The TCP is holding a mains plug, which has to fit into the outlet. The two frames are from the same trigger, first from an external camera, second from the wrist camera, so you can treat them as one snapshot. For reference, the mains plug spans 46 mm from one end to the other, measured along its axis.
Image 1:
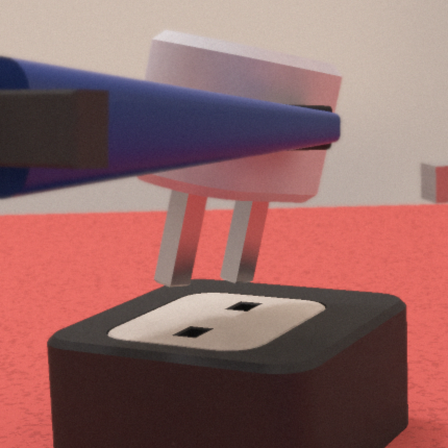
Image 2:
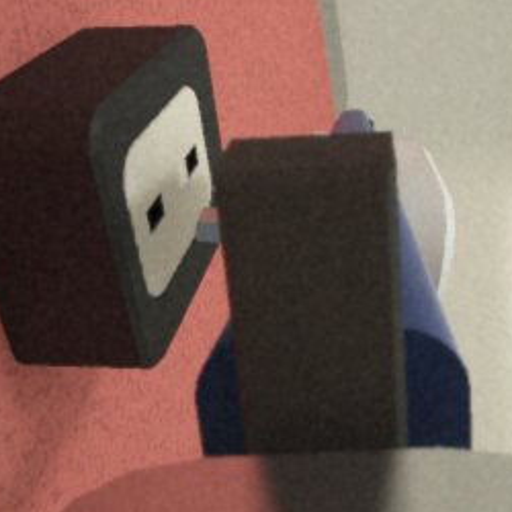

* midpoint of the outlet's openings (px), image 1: (219, 318)
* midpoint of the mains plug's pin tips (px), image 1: (205, 282)
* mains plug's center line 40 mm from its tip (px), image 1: (246, 80)
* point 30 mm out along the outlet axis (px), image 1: (213, 170)
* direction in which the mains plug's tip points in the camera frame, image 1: [-0.19, 0.97, 0.13]
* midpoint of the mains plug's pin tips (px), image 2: (206, 199)
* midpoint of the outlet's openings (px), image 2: (175, 185)
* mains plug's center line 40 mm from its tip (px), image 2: (401, 216)
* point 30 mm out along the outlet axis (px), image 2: (315, 185)
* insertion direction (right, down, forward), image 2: [-0.99, 0.01, 0.11]
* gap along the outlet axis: 9 mm
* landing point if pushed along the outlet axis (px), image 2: (166, 199)
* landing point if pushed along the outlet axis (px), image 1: (206, 325)
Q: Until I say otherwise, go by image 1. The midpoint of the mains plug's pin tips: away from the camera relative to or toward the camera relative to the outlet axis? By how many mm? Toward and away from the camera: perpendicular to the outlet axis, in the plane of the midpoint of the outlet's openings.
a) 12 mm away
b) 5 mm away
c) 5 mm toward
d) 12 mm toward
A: c
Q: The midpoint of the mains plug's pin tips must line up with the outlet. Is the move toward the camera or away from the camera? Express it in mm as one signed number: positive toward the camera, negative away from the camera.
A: -5
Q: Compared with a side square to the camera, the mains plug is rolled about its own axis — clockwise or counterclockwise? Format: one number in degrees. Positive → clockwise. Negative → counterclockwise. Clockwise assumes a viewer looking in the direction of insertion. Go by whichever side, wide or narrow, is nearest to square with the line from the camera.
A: 34
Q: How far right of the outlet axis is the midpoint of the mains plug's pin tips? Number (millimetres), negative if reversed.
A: -3
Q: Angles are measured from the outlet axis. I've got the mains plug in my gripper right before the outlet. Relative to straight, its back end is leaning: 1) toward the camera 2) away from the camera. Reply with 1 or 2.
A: 2
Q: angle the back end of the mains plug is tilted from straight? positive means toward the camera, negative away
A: -2°
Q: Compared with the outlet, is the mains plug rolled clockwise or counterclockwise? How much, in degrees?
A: clockwise, 8 degrees
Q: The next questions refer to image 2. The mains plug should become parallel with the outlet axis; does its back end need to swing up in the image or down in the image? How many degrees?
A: up, 5 degrees
